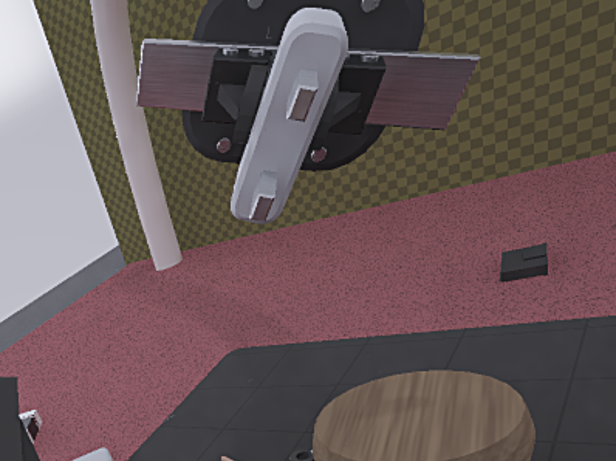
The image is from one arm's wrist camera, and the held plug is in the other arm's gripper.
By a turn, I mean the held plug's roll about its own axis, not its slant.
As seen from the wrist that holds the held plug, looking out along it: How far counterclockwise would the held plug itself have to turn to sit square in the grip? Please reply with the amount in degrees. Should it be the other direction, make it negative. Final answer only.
-5
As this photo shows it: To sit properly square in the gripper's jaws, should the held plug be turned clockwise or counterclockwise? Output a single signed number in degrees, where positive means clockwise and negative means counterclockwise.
-5
